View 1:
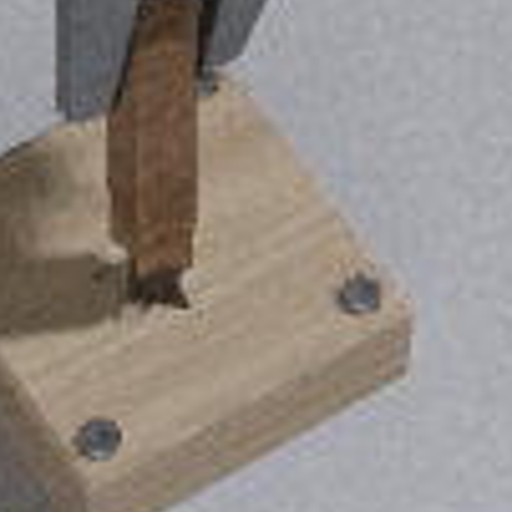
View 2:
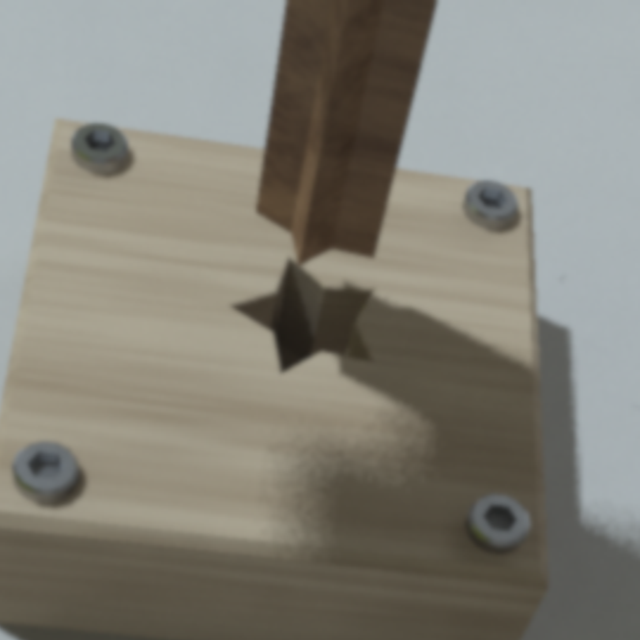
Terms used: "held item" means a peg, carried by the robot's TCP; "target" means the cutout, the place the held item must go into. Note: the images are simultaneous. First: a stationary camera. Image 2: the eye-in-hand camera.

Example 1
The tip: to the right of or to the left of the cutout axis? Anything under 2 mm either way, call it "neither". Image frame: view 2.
neither
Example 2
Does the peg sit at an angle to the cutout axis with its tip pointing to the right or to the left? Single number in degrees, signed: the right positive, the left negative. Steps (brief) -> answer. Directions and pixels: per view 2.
Tip at (321, 223)
20 mm back along its center line: (353, 63)
If it were straight, that would be at (353, 63)
The difference has a component of 0.0 px to the right
At about 11.48 px/mm, that's 0.0 / 11.48 = 0.0 mm
Its tail end leans asin(0.0 / 20) = 0° that way
Answer: 0
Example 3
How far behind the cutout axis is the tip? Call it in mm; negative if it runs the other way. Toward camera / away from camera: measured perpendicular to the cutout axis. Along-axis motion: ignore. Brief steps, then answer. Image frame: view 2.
View 2: tip at (321, 223), cutout at (310, 316)
View 1: tip at (156, 243), cutout at (146, 277)
Let g be the gap along the axis, d the offset away from view 2's camera, and s the offset to the right in view 2
s ≈ -0.8 mm
In view 2 it looks 9.1 mm out along the axis: 0.65 g + 0.76 d = 9.1
In view 1 it looks 4.6 mm out along the axis: 0.51 g - 0.78 d - 0.37 s = 4.6
Solving: g = 11.6 mm, d = 2.1 mm
Answer: 2.1
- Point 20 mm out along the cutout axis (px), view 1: (145, 202)
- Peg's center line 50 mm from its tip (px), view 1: (154, 37)
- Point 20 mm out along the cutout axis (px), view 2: (338, 177)
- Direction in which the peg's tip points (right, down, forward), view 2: [-0.18, 0.50, 0.85]
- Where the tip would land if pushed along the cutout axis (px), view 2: (306, 300)
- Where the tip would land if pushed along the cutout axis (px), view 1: (157, 286)
